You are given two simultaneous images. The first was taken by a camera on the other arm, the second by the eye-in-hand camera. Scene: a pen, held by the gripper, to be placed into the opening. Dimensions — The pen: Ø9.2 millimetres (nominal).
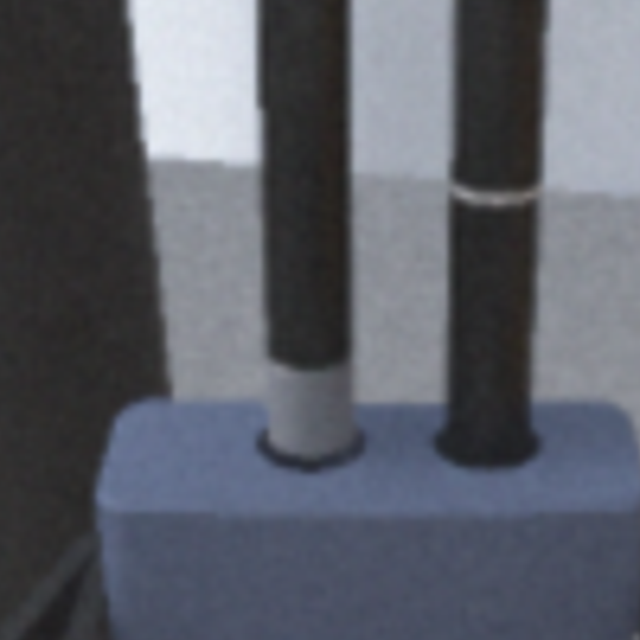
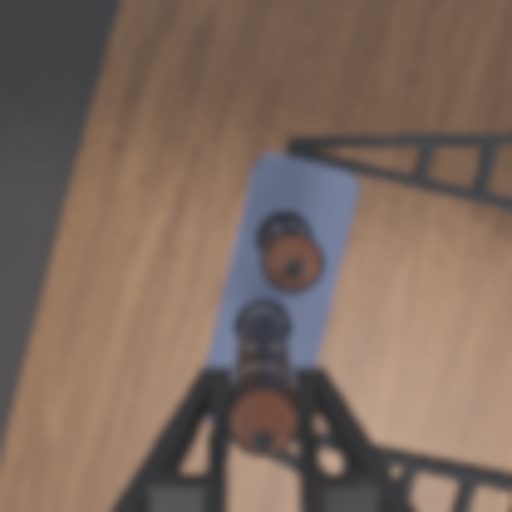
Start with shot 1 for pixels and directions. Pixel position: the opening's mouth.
(311, 442)
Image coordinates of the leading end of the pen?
(311, 441)
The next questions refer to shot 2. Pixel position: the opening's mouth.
(263, 328)
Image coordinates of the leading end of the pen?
(263, 328)
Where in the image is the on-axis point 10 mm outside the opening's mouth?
(263, 334)
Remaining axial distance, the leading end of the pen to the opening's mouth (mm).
0.2 mm
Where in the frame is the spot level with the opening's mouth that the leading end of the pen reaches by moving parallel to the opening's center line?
(263, 328)
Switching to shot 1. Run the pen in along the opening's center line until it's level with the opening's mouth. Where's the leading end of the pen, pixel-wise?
(311, 442)
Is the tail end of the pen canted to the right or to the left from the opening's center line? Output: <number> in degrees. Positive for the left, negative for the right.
0
